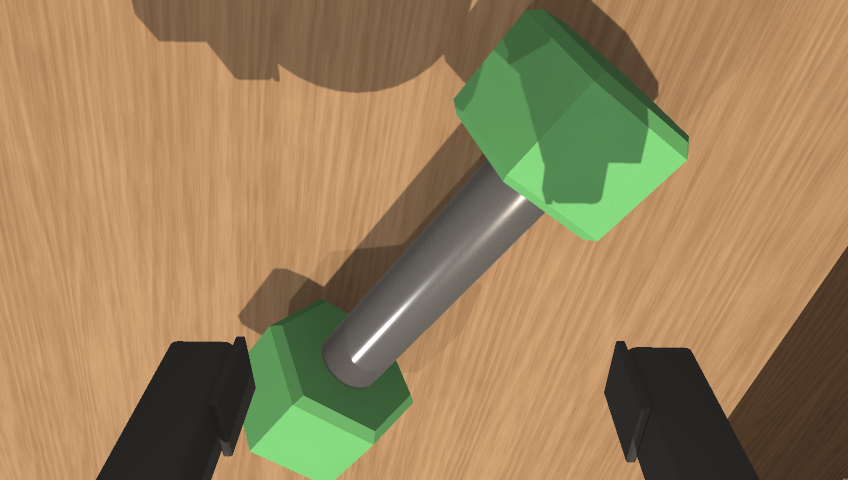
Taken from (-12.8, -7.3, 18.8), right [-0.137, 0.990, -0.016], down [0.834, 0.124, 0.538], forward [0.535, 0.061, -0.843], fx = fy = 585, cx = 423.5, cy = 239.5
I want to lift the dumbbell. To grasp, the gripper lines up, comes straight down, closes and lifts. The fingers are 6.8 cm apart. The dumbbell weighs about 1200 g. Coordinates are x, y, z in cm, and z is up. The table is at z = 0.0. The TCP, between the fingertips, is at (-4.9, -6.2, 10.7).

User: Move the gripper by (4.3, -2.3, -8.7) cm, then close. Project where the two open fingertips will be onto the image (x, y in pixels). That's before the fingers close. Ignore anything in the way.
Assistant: (253, 266) and (447, 268)

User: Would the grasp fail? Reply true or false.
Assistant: true

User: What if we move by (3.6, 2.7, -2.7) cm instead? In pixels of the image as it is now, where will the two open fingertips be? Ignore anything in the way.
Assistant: (382, 398) and (639, 402)

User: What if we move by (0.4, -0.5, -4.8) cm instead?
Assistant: (280, 240) and (539, 243)

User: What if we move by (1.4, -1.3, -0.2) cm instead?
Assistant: (188, 397) and (521, 402)

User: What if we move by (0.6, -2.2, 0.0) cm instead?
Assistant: (139, 371) and (490, 376)
